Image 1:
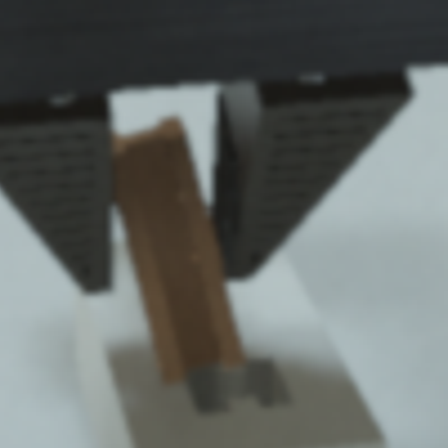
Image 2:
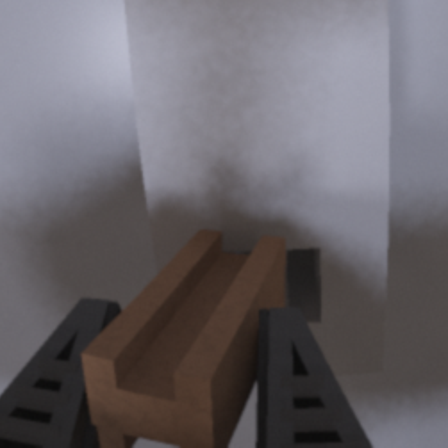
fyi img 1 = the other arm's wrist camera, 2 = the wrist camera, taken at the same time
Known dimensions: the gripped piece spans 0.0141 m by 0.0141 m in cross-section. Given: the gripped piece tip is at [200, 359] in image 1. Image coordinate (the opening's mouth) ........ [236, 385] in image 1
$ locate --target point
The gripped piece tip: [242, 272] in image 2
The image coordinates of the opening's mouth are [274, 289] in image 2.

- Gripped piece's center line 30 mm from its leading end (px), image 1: [156, 191]
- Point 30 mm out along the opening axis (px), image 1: [233, 218]
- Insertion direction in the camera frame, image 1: [0.03, 0.95, 0.32]
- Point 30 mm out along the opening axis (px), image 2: [274, 414]
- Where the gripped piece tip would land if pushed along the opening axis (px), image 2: [243, 264]
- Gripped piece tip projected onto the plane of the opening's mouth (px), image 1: [200, 372]
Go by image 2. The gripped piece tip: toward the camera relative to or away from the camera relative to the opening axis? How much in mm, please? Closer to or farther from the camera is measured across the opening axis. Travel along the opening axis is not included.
Toward, 4.9 mm
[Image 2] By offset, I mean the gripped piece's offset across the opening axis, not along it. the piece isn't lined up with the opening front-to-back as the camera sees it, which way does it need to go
back, away from the camera
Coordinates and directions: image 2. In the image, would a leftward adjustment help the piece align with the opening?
No
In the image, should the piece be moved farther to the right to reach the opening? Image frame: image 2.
Yes
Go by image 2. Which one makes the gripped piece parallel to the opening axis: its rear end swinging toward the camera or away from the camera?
Away
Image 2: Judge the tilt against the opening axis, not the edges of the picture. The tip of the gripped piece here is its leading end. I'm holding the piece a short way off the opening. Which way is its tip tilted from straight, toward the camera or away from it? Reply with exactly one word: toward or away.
away
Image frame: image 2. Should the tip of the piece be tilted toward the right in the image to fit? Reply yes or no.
no
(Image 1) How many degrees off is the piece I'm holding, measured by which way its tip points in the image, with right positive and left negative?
12.6°
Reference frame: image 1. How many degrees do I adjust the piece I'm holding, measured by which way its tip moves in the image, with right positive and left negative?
-12.6°
